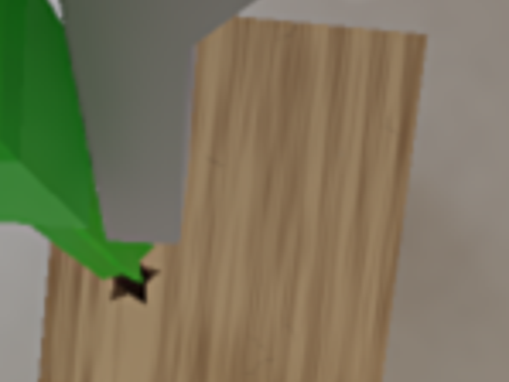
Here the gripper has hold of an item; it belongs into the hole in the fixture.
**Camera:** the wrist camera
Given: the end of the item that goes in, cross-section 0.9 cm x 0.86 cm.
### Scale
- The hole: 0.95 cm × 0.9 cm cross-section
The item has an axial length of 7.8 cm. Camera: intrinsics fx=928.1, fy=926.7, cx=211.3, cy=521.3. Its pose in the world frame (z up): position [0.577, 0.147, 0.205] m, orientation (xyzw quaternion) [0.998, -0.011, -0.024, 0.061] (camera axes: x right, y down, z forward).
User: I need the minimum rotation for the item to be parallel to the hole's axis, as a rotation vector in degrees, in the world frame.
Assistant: [0, 1, 0]

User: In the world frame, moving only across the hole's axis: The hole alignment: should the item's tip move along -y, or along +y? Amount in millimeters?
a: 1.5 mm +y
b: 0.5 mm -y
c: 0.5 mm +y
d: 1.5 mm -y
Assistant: d

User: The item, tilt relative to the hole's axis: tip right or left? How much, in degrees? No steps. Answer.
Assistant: 1° right

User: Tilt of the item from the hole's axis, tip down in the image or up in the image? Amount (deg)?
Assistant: 0°

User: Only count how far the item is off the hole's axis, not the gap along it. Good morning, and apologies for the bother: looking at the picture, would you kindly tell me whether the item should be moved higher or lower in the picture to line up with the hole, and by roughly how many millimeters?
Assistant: Lower, by 1.5 mm

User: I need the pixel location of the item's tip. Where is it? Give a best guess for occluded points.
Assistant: (124, 255)

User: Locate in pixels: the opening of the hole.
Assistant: (130, 277)

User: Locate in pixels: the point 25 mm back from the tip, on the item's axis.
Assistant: (90, 221)

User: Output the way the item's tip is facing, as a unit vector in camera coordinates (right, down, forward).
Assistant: [0.07, -0.12, 0.99]

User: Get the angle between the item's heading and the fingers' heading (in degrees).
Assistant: 25

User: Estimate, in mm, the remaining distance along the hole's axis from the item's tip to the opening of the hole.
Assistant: Unclear when looking along the axis: about 2 to 18 mm. A side view would help.

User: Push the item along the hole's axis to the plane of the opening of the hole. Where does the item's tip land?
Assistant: (135, 267)

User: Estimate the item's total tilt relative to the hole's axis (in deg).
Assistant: 1
